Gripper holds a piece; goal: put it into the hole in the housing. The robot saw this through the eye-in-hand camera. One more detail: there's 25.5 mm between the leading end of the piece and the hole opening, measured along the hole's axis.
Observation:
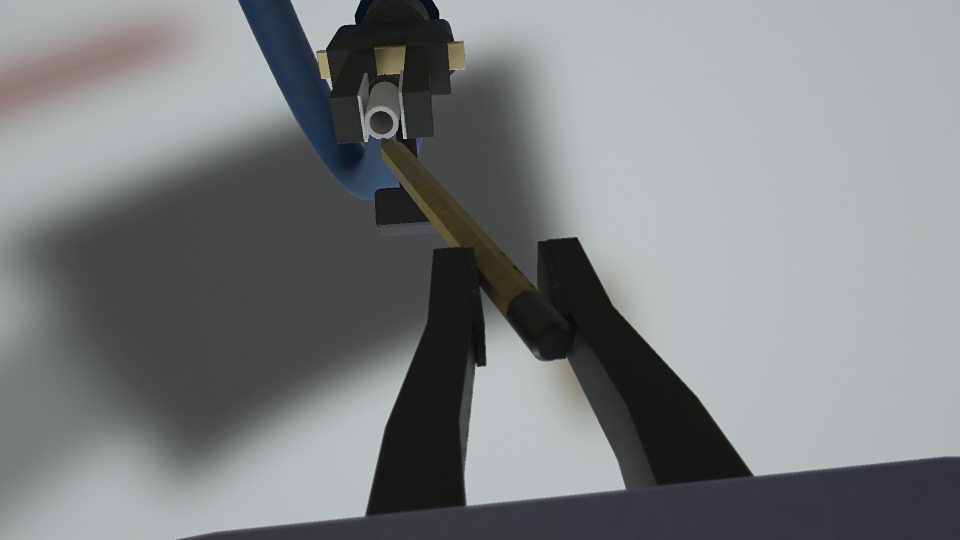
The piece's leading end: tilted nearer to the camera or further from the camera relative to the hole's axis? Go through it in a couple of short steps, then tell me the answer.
Leading end at (381, 138)
50 mm back along its center line: (419, 183)
If it were straight, that would be at (373, 191)
The difference has a component of 13.2 px nearer to the camera
At about 2.96 px/mm, that's 13.2 / 2.96 = 4.5 mm
Its rear end leans asin(4.5 / 50) = 5° that way, so its leading end points further from the camera
Answer: further
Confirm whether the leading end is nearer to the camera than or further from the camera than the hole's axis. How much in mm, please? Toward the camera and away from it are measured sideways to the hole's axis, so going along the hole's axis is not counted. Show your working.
Leading end at (381, 138), hole at (381, 122)
Gap along the axis ≈ 25.5 mm
Pushed straight in, it lands at (385, 118)
Its miss has a component of 4.9 px nearer to the camera
Scale that way ≈ 2.34 px/mm
Offset = 4.9 / 2.34 = 2.1 mm
Answer: 2.1 mm nearer
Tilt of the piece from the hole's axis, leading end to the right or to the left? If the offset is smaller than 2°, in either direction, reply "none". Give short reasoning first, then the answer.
Leading end at (381, 138)
50 mm back along its center line: (419, 183)
If it were straight, that would be at (373, 191)
The difference has a component of 44.3 px to the right
At about 3.23 px/mm, that's 44.3 / 3.23 = 13.7 mm
Its rear end leans asin(13.7 / 50) = 16° that way, so its leading end points to the left
Answer: left
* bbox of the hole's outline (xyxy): [369, 111, 393, 134]
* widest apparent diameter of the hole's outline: 24 px
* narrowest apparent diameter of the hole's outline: 23 px
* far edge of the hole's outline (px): (379, 134)
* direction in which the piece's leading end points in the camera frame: [-0.37, -0.46, 0.81]
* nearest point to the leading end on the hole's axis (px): (377, 143)
